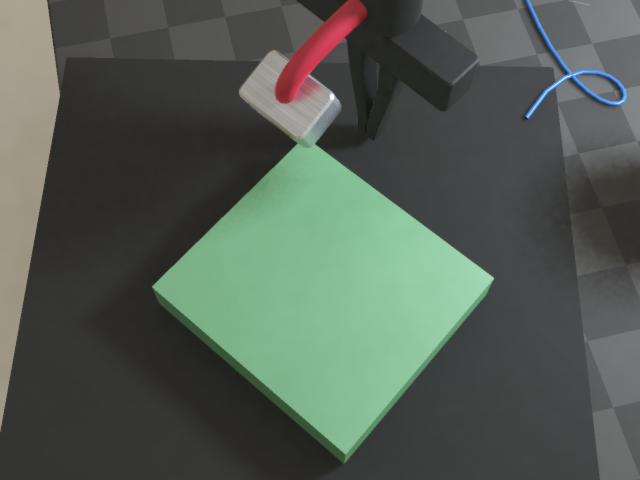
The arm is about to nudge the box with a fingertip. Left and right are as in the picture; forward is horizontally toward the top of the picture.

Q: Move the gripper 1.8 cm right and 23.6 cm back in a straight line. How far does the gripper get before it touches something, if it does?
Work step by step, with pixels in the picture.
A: Path of the gripper's tip: (371, 129) to (410, 451)
Height above the table: 0.9 cm to 0.9 cm
After 5.7 cm, a finger hits the box at (385, 196).
Answer: About 5.7 cm
